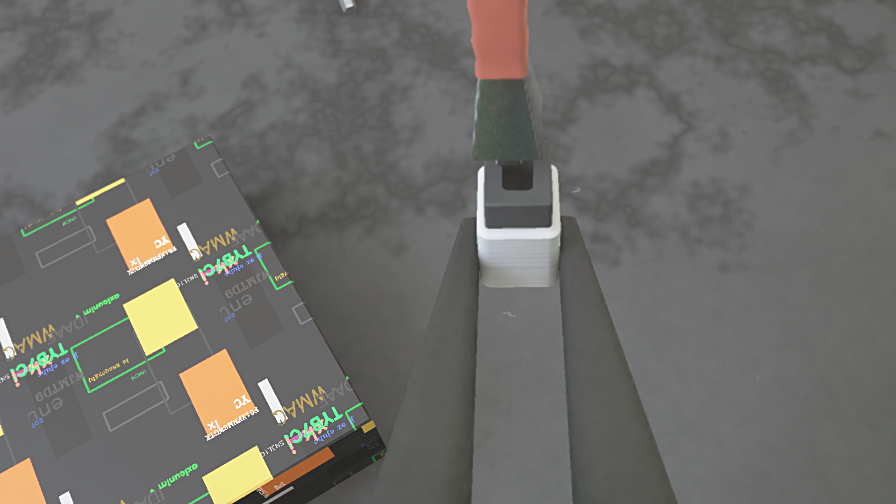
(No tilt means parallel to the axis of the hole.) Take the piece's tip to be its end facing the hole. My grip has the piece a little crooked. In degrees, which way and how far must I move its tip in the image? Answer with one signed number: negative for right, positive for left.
2°

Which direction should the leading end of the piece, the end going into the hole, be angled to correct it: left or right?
left

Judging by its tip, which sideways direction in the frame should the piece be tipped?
Left

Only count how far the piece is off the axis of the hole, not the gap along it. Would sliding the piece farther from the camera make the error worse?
Yes

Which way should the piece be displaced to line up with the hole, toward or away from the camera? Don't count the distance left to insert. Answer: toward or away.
toward

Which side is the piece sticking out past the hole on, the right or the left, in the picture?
left

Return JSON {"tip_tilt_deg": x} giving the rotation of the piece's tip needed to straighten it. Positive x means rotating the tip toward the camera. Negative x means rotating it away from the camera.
{"tip_tilt_deg": 10}
